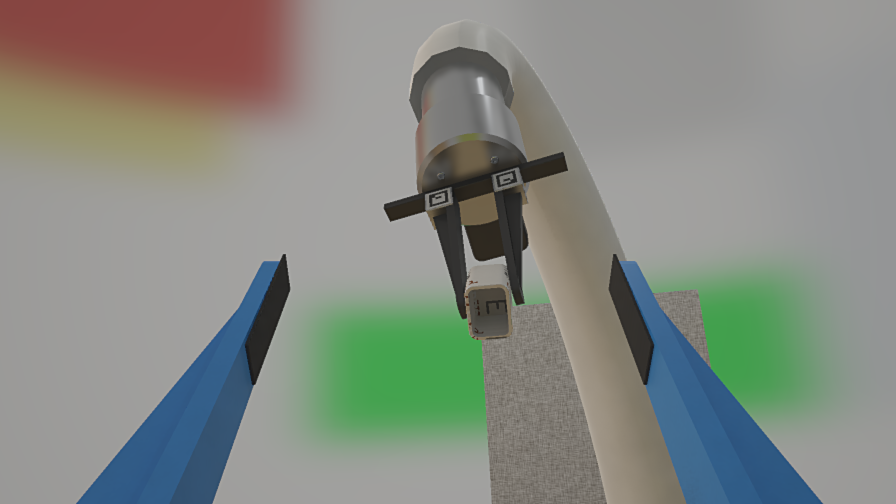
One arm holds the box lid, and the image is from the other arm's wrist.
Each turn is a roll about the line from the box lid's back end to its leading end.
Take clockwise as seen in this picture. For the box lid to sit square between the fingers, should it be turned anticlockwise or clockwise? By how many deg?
anticlockwise, 11°
